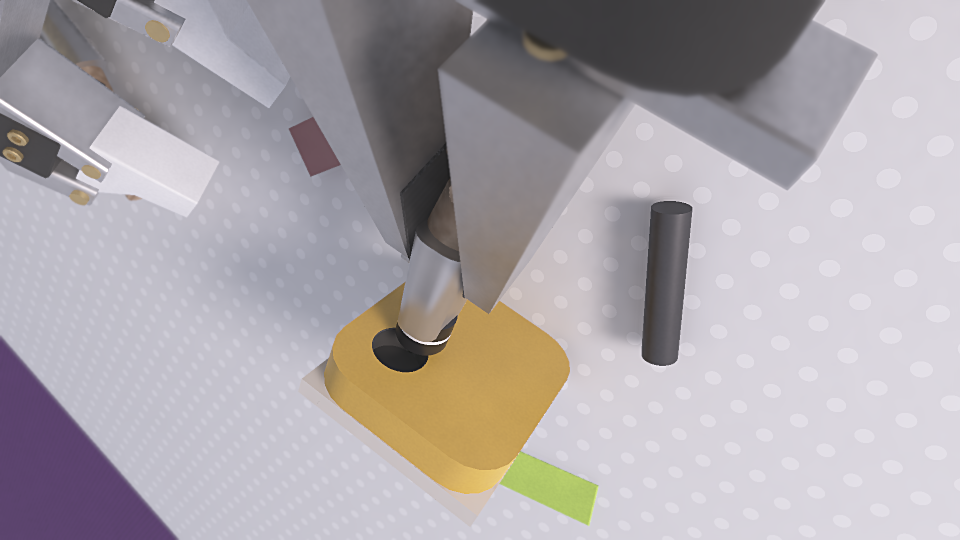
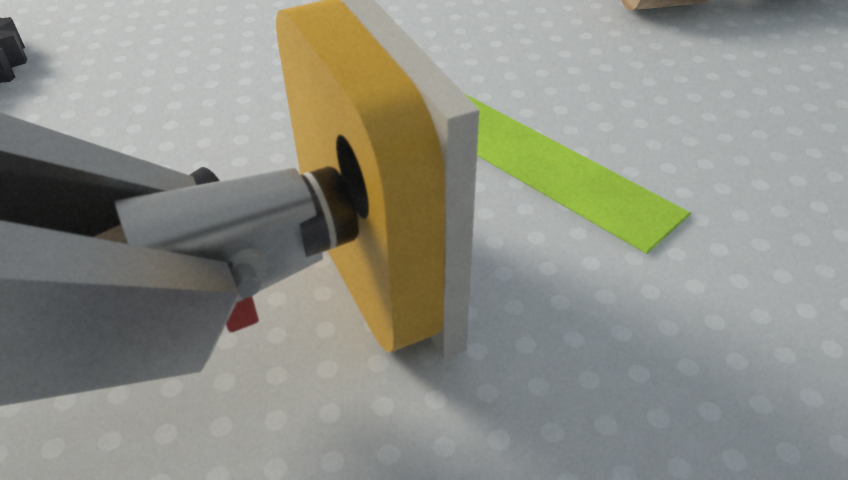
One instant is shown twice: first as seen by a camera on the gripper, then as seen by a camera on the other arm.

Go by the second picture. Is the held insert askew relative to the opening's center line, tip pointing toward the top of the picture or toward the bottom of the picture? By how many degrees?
up, 1°

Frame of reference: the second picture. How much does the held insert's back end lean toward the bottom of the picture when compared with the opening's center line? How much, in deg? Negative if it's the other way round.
1

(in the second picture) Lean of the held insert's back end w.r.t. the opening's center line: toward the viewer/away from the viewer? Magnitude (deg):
toward, 1°

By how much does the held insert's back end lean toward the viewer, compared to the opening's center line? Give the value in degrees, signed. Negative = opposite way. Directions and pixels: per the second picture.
1
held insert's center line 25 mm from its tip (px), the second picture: (201, 251)
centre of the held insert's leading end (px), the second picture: (343, 202)
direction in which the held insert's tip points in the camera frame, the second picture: [0.89, -0.33, 0.31]

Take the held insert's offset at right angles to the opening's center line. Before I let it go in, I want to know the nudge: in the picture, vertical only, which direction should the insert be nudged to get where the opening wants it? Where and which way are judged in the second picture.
Up
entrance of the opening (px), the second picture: (352, 177)
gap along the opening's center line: 1.5 mm
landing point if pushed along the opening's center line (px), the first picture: (419, 340)

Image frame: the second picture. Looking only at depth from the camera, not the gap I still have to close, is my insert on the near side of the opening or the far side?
It's on the far side.
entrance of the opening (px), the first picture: (400, 349)
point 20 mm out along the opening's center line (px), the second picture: (233, 213)
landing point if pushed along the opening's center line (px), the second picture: (351, 200)
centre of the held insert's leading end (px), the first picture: (420, 336)
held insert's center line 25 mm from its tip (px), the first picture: (449, 262)
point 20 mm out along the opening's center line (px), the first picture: (424, 292)
